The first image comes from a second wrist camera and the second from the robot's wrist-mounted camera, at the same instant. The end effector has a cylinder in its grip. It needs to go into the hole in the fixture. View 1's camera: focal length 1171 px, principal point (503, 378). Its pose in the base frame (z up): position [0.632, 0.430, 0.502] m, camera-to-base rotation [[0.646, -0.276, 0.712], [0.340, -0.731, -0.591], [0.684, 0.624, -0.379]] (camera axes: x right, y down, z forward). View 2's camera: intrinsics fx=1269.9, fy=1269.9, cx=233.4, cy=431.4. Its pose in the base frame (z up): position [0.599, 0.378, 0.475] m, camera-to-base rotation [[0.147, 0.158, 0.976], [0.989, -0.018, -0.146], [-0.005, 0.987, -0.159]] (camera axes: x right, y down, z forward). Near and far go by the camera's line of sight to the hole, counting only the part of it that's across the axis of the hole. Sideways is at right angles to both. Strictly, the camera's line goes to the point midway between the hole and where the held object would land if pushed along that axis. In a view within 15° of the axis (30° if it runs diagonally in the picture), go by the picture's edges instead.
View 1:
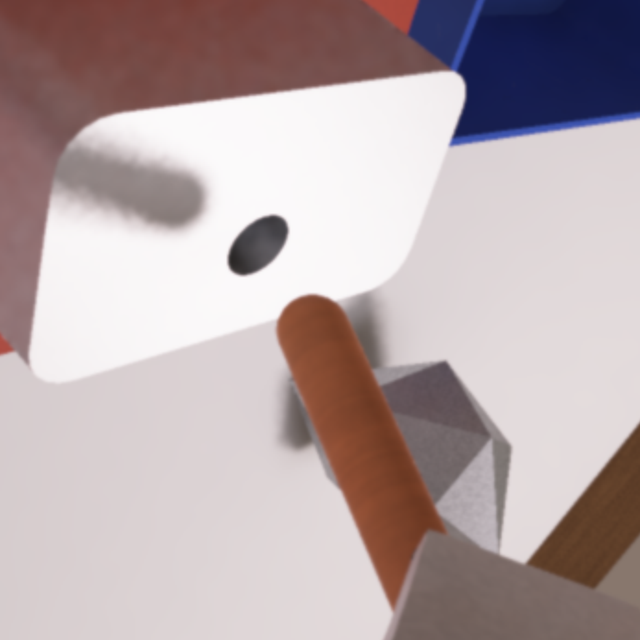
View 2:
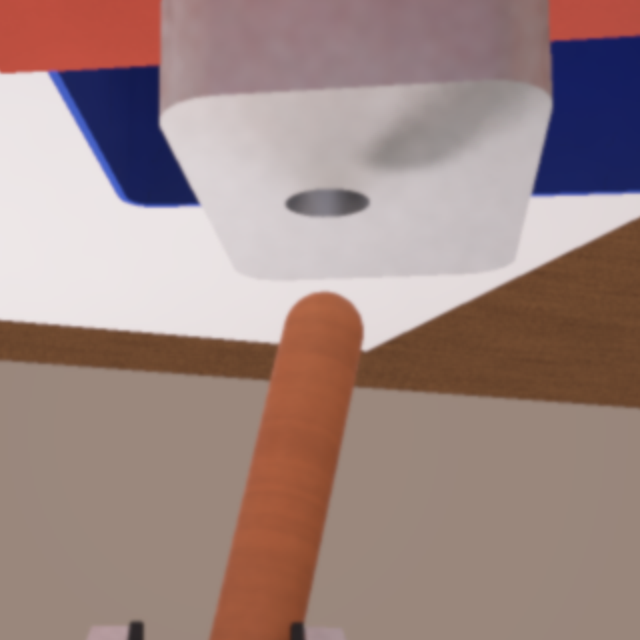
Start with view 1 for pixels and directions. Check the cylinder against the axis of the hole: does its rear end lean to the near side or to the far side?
near side
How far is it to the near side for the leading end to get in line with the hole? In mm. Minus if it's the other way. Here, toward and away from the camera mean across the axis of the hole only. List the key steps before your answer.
View 1: leading end at (300, 302), hole at (258, 245)
View 2: leading end at (331, 297), hole at (327, 203)
Let g be the gap along the axis, d the offset away from view 1's camera, and s the offset downward in view 1
s ≈ 1.0 mm
In view 1 it looks 5.7 mm out along the axis: 0.82 g + 0.58 d = 5.7
In view 2 it looks 0.2 mm across the axis (right is positive): -0.64 d - 0.77 s = 0.2
Solving: g = 8.0 mm, d = -1.5 mm
So: -1.5
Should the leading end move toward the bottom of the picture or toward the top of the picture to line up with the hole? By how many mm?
1.0 mm up
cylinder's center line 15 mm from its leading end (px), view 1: (366, 450)
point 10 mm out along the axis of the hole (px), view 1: (330, 315)
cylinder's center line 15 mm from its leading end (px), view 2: (290, 480)
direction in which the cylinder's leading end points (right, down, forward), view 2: [0.22, -0.90, 0.38]
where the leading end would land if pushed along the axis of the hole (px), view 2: (330, 195)
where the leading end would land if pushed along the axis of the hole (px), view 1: (243, 246)
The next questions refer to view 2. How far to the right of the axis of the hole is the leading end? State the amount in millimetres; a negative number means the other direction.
+0.2
